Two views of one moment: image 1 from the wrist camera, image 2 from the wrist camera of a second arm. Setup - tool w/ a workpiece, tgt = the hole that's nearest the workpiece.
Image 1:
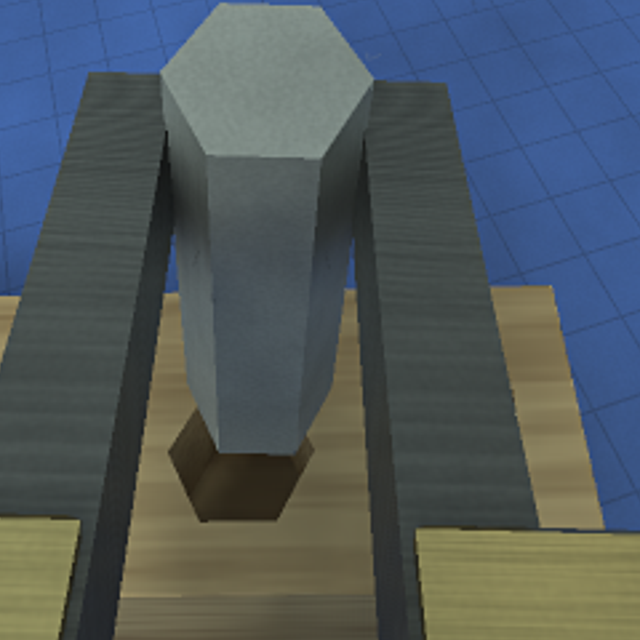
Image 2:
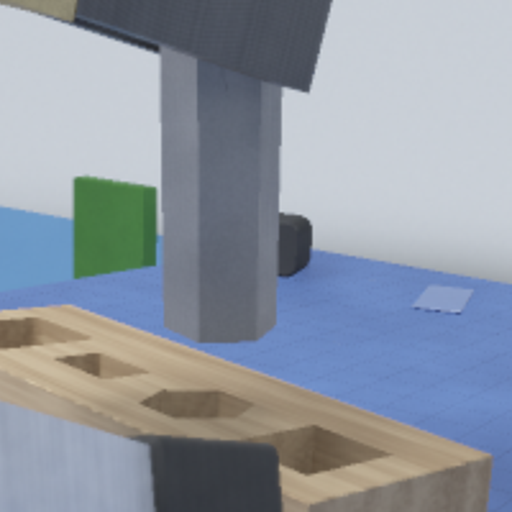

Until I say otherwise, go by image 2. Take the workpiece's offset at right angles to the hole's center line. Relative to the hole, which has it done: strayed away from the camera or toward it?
toward
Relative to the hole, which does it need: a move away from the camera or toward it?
away
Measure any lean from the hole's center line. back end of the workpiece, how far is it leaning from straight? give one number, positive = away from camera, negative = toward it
-6°
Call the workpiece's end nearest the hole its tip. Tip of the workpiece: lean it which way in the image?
Left
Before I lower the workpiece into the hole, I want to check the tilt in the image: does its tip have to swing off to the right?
No
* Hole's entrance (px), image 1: (241, 451)
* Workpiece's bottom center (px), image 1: (259, 385)
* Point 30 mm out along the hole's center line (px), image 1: (229, 369)
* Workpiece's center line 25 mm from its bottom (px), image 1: (261, 322)
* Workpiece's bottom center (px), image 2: (220, 326)
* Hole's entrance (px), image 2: (197, 403)
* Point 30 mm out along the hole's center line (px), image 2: (201, 279)
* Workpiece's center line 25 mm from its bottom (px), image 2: (221, 220)
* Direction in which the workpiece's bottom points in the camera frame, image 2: [-0.09, 0.90, 0.43]
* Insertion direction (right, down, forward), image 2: [-0.10, 0.94, 0.32]
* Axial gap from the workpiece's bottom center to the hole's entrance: 19.8 mm
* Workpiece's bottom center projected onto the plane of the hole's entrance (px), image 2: (217, 407)
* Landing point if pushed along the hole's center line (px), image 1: (265, 438)
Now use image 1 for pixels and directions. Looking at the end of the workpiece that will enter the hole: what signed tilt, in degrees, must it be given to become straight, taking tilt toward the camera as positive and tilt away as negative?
6°
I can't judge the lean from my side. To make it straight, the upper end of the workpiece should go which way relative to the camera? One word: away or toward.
away
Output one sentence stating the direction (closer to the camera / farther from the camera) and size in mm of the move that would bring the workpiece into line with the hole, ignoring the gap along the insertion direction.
Move it 1.6 mm closer to the camera.
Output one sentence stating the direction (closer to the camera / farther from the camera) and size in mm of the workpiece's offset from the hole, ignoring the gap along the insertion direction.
The workpiece is 1.6 mm farther from the camera.
